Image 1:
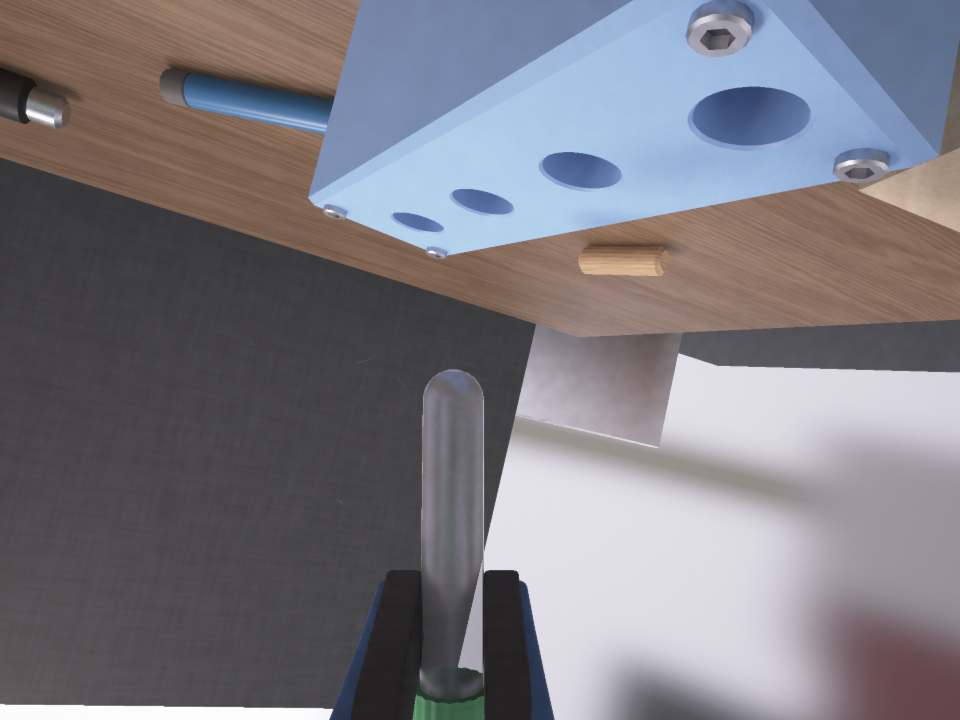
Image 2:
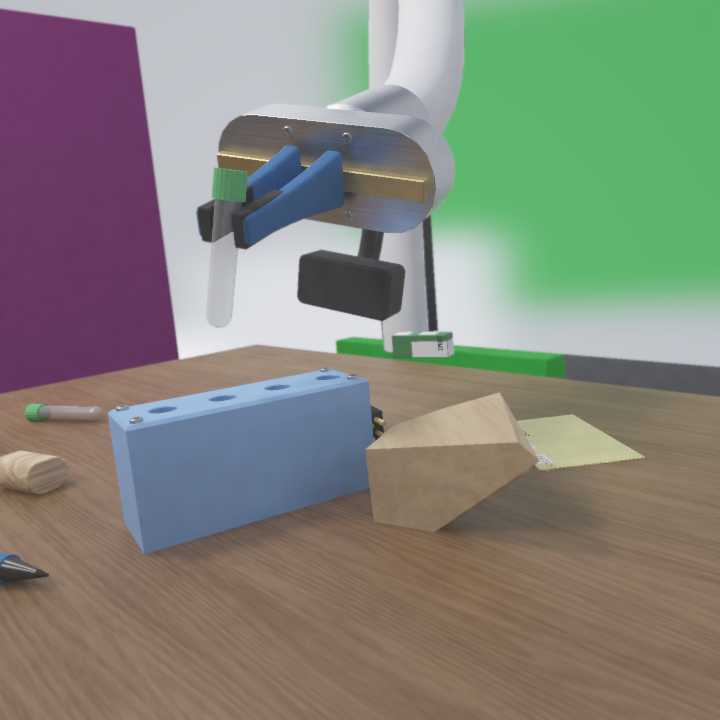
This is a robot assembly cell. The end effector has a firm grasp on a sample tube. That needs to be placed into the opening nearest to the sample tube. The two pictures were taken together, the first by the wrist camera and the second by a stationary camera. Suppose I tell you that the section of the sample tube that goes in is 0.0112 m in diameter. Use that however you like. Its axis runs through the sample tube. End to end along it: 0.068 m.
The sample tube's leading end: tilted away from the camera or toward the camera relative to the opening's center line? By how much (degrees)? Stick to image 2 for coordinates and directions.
Away, 7°

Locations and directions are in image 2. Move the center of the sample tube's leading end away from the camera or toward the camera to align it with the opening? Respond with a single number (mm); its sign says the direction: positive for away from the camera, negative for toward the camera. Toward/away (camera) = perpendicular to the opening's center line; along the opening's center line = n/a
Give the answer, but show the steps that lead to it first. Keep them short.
Image 2: leading end at [218, 327], opening at [222, 397]
Image 1: leading end at [453, 370], opening at [482, 203]
Let g be the gap along the axis, d the offset away from image 2's camera, and s the offset to the right in image 2
s ≈ 1.8 mm
In image 2 it looks 31.3 mm out along the axis: 0.98 g + 0.21 d = 31.3
In image 1 it looks 2.0 mm across the axis (right is positive): -0.68 d + 0.73 s = 2.0
Solving: g = 32.2 mm, d = -1.0 mm
So: 1.0

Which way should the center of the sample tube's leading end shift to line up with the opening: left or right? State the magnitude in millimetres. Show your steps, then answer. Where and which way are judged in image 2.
Leading end at [218, 327], opening at [222, 397]
Gap along the axis ≈ 32.3 mm
Pushed straight in, it lands at [226, 397]
Its miss has a component of 4.0 px right
Scale that way ≈ 2.26 px/mm
Offset = 4.0 / 2.26 = 1.8 mm
So: Left, 1.8 mm

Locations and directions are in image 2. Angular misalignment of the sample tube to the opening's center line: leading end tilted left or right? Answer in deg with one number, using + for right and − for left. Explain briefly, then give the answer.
Leading end at [218, 327]
50 mm back along its center line: [227, 212]
If it were straight, that would be at [204, 212]
The difference has a component of 23.0 px right
At about 2.38 px/mm, that's 23.0 / 2.38 = 9.7 mm
Its back end leans asin(9.7 / 50) = 11° that way, so its leading end points left
So: -11
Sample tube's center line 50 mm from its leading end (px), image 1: [452, 652]
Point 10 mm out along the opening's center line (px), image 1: [470, 253]
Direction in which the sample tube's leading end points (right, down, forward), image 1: [0.00, -0.99, 0.11]
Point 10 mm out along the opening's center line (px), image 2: [220, 376]
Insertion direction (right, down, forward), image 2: [0.08, 0.98, 0.18]
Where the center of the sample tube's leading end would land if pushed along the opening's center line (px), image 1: [492, 205]
